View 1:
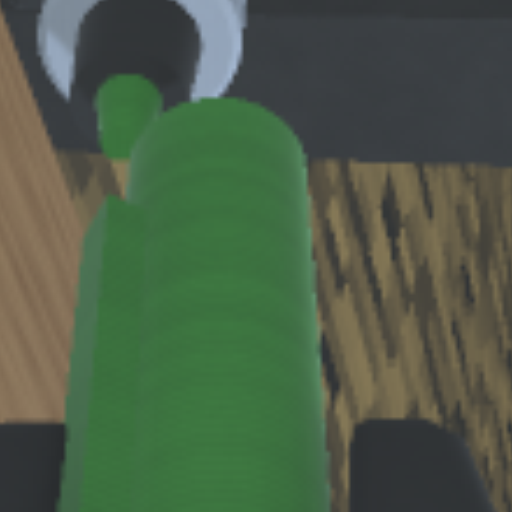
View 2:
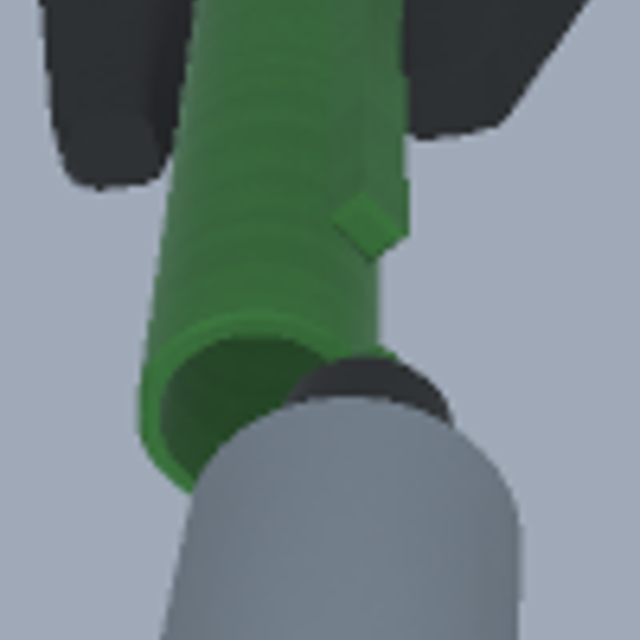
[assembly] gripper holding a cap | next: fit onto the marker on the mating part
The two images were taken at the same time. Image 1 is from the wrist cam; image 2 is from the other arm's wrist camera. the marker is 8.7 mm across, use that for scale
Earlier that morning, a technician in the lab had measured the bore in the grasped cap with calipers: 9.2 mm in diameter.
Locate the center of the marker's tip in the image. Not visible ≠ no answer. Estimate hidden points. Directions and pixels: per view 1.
[121, 144]

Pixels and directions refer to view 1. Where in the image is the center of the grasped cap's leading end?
[217, 172]

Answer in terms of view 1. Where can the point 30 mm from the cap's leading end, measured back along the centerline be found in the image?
[217, 485]

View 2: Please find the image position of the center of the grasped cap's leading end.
[257, 418]

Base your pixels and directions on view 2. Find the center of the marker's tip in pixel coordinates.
[374, 369]

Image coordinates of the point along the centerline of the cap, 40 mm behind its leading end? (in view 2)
[286, 50]

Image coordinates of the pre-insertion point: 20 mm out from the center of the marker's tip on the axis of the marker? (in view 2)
[398, 167]

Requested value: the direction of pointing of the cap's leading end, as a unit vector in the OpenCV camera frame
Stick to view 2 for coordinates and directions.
[0.06, 0.44, -0.90]

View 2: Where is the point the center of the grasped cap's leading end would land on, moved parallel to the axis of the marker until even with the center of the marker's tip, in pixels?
[256, 423]

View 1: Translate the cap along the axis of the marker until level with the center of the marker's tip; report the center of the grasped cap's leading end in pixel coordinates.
[217, 168]

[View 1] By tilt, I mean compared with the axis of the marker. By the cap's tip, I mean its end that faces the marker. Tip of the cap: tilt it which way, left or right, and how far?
3° to the right

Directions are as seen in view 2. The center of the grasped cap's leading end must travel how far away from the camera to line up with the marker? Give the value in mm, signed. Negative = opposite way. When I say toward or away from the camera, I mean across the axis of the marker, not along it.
-3.9

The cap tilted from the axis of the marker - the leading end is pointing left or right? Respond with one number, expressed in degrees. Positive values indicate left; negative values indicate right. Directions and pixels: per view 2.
-3
